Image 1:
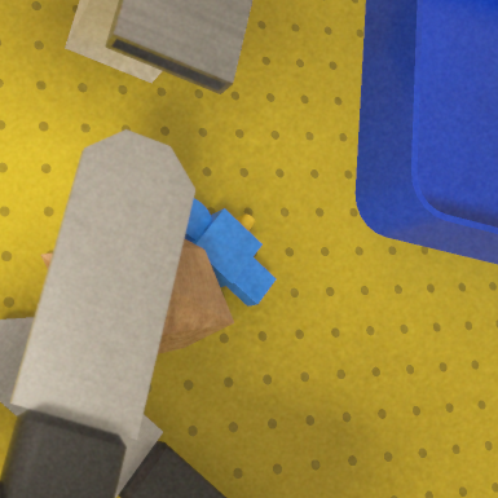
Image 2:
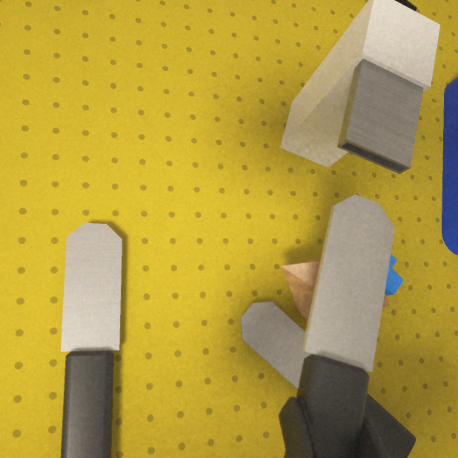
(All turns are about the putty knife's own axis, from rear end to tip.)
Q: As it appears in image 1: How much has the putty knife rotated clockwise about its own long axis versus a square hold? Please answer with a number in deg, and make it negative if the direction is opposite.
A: 0
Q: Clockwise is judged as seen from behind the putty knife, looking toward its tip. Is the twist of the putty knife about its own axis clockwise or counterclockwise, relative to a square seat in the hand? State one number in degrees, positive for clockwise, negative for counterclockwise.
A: 0
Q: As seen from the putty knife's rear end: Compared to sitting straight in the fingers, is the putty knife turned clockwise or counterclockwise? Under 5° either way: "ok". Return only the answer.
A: ok
